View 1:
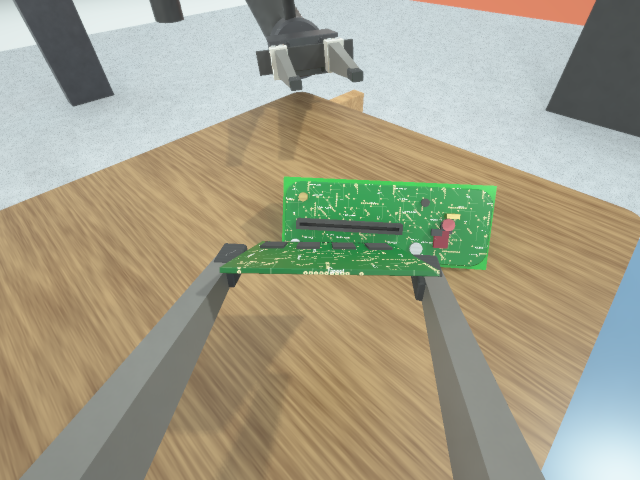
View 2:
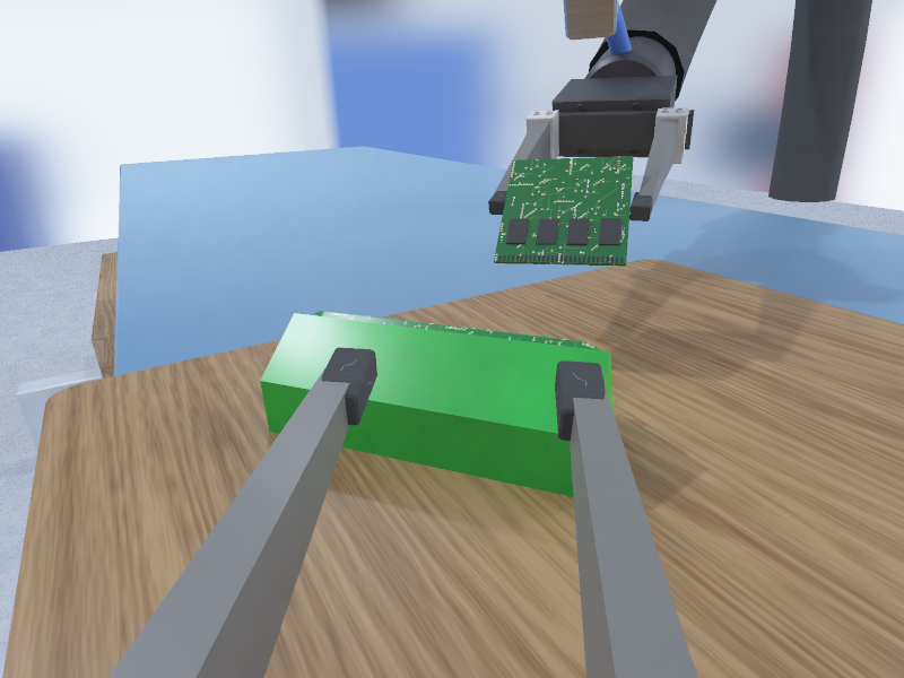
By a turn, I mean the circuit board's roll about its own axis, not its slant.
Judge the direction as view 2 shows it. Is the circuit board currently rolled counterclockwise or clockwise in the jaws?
Clockwise
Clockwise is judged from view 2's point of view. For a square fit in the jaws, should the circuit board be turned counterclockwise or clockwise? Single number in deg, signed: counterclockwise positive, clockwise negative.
2
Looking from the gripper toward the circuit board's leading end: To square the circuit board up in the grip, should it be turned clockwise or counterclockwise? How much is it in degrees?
Clockwise, 2°
